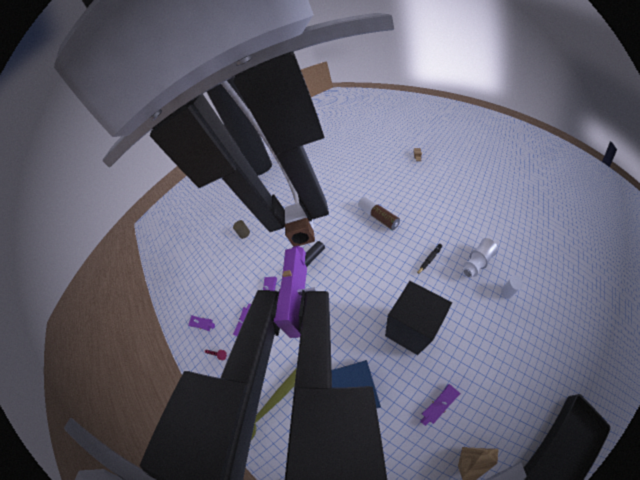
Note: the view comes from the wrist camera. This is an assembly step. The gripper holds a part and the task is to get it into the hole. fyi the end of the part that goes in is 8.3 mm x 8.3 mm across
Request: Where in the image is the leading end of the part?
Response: (297, 251)
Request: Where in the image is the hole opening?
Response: (300, 238)
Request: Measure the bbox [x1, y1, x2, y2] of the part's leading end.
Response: [290, 245, 304, 256]
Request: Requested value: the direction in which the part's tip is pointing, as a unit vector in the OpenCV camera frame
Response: [0.01, -0.66, 0.75]
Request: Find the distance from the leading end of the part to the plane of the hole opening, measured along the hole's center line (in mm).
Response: 7
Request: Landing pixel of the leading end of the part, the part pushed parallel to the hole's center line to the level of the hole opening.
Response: (297, 241)
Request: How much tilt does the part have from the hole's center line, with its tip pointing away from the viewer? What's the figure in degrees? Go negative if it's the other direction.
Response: +9
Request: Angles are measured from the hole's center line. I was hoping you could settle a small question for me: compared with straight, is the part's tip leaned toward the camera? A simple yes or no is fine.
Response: No
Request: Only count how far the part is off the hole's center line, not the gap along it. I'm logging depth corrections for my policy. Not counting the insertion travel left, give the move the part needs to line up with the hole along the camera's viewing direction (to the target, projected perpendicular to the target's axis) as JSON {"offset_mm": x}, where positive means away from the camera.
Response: {"offset_mm": -3}
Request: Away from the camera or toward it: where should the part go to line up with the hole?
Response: Toward it
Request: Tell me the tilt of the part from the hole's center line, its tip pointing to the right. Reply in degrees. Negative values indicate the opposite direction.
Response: +7
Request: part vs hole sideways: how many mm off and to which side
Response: 2 mm, left
